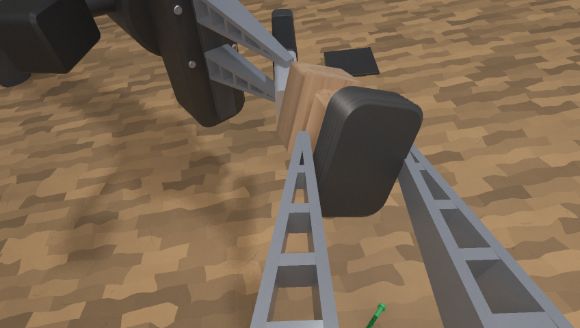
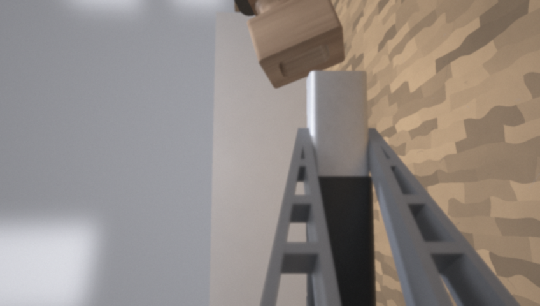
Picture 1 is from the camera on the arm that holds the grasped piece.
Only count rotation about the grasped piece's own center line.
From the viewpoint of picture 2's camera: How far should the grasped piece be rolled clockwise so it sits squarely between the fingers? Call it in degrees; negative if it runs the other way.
12

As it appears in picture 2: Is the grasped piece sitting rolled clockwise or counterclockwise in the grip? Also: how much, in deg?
counterclockwise, 12°

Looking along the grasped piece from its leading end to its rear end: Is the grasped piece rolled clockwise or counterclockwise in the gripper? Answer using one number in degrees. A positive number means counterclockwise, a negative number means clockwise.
12
